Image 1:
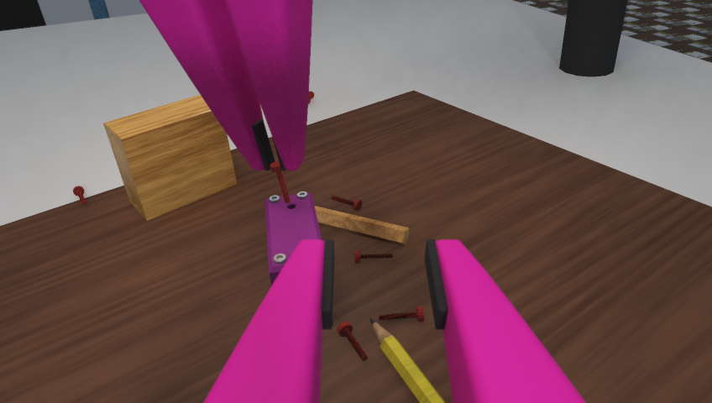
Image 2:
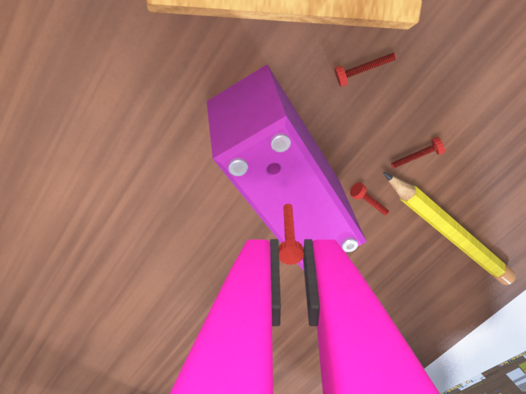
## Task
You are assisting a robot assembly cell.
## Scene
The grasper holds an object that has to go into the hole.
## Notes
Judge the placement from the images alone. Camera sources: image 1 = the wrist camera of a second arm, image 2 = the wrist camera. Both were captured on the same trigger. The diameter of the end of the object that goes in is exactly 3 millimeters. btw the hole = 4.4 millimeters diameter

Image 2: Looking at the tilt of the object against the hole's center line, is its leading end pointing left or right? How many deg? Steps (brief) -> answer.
Leading end at [287, 207]
20 mm back along its center line: [290, 251]
If it were straight, that would be at [300, 251]
The difference has a component of 9.6 px left
At about 3.59 px/mm, that's 9.6 / 3.59 = 2.7 mm
Its rear end leans asin(2.7 / 20) = 8° that way, so its leading end points right
Answer: 8° right

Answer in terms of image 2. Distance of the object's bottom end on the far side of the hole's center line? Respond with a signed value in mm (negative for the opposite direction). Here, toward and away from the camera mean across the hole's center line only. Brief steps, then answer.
Image 2: leading end at [287, 207], hole at [274, 169]
Image 1: leading end at [287, 201], hole at [291, 206]
Let g be the gap along the axis, d the offset away from image 2's camera, and s the offset to the right in image 2
s ≈ 1.0 mm
In image 2 it looks 12.3 mm out along the axis: 0.58 g + 0.81 d = 12.3
In image 1 it looks 2.4 mm out along the axis: 0.84 g - 0.51 d - 0.15 s = 2.4
Solving: g = 8.5 mm, d = 9.1 mm
Answer: 9.1

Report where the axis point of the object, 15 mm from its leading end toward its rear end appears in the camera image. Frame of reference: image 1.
[280, 175]

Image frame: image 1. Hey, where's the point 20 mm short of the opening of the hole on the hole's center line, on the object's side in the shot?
[286, 173]

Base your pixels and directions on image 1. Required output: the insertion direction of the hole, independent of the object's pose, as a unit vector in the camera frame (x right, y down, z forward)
[0.06, 0.85, 0.53]

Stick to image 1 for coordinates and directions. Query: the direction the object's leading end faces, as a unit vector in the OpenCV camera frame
[0.18, 0.86, 0.48]

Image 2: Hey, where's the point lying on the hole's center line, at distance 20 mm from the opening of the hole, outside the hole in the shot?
[285, 209]

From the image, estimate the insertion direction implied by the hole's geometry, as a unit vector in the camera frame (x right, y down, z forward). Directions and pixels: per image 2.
[-0.14, -0.60, 0.79]

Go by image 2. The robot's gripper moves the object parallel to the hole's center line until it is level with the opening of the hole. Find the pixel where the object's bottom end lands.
[283, 190]

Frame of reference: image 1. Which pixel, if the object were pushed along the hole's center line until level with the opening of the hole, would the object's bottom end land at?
[289, 215]

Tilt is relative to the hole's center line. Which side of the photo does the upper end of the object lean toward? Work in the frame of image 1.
The left.

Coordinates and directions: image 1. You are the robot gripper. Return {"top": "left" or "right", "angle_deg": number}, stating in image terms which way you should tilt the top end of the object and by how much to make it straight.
{"top": "right", "angle_deg": 7}

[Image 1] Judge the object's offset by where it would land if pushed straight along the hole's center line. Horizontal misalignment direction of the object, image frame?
left

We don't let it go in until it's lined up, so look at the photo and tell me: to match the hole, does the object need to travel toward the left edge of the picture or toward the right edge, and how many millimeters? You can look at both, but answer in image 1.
Toward the right edge, 1.6 mm

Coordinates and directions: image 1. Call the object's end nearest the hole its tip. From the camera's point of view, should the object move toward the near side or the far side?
Toward the far side.

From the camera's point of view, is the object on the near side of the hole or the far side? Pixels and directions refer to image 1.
The near side.
